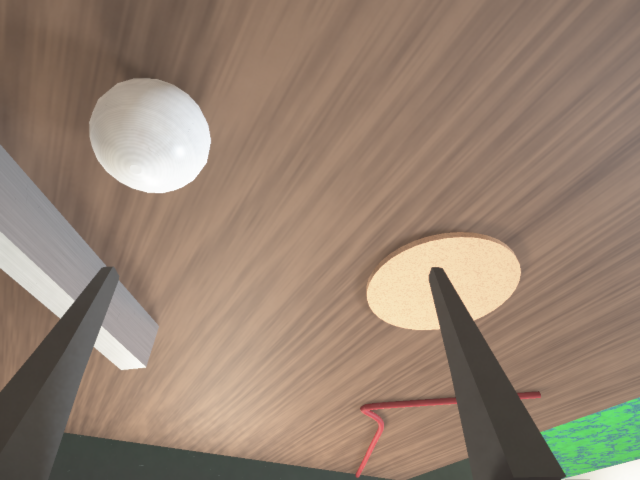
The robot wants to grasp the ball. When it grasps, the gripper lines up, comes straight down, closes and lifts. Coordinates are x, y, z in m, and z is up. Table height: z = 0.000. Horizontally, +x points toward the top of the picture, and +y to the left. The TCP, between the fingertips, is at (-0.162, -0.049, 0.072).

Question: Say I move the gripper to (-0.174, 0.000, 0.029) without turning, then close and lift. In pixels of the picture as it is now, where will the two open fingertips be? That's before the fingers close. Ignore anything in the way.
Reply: (45, 214) and (285, 215)

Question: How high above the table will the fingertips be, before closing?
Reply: 0.029 m

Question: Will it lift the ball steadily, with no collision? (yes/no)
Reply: no

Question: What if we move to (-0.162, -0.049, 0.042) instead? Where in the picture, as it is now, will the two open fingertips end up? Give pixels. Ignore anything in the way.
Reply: (145, 209) and (412, 210)

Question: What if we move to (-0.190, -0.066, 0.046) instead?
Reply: (204, 267) and (441, 267)
